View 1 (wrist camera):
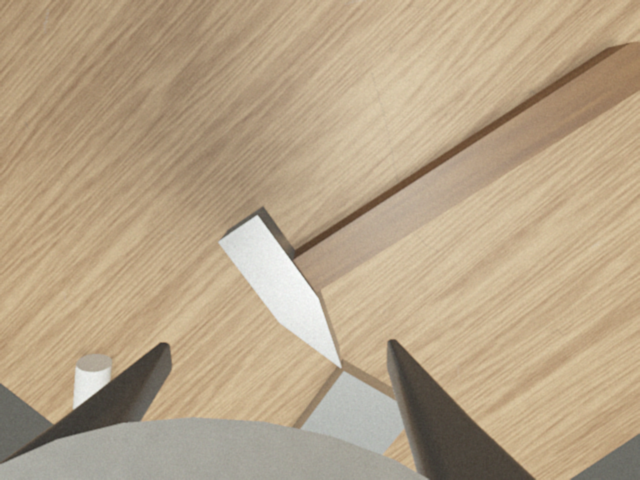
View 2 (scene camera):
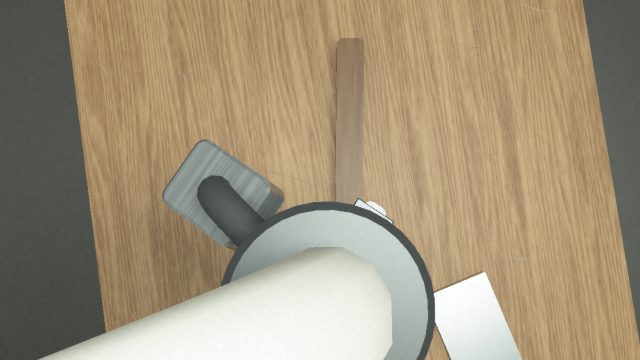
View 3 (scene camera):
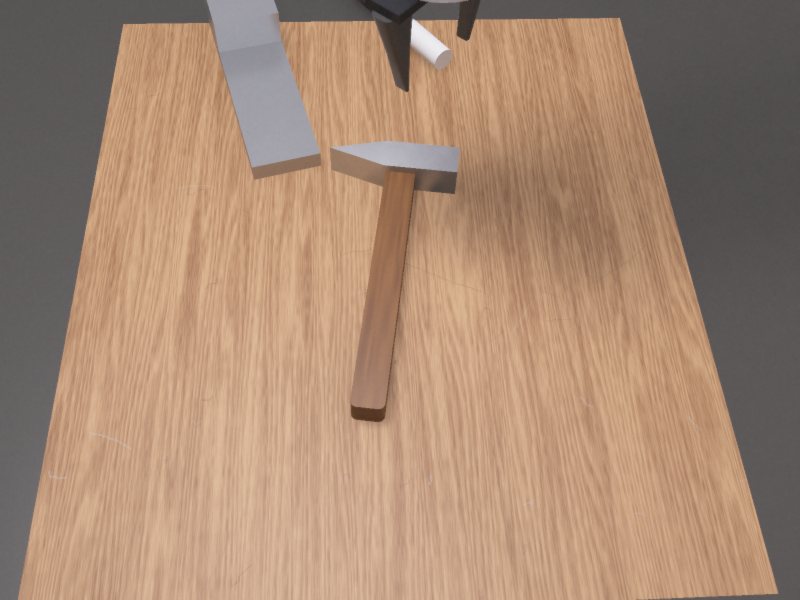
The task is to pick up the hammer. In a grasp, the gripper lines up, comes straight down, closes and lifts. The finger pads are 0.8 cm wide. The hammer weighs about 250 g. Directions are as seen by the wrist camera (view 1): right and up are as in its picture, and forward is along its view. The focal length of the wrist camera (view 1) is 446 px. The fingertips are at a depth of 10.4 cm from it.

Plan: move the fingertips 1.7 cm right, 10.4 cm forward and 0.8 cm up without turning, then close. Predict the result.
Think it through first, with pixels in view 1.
Open fingertips: (282, 281) and (389, 279)
Their height above the table: 1.1 cm
Way in: a finger hits the hammer at (277, 294).
Answer: A finger hits the hammer on the way in.
